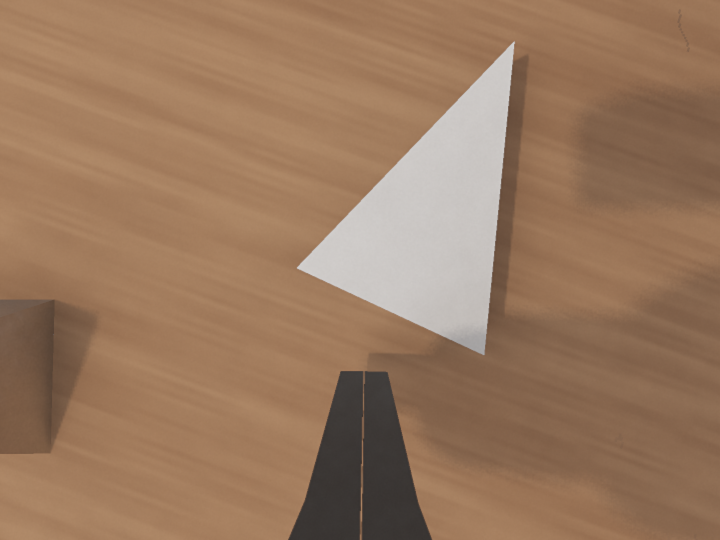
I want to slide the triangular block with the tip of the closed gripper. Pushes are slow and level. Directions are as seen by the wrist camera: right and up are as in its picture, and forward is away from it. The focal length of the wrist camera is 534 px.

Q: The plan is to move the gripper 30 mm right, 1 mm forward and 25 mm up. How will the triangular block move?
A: It slides, and turns counterclockwise by about 30° (seen from above).
